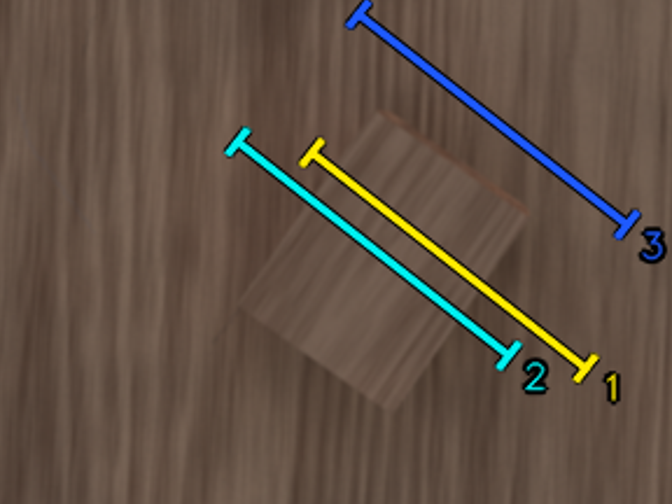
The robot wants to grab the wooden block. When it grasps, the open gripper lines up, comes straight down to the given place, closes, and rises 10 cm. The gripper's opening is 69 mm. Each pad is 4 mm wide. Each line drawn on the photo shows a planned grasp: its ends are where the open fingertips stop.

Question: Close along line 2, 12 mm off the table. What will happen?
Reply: It's held firmly, and lifts cleanly.
